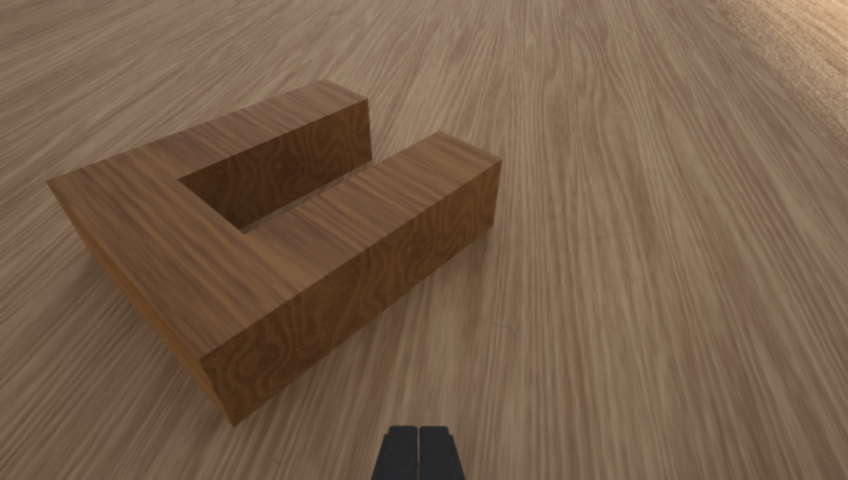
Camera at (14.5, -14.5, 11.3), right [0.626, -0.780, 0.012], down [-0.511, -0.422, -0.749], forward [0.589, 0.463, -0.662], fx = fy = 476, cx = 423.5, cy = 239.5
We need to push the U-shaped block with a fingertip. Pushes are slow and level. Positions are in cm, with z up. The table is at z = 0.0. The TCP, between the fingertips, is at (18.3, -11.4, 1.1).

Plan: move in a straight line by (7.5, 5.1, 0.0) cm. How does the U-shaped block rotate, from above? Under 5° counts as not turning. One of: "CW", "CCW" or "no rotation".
CCW
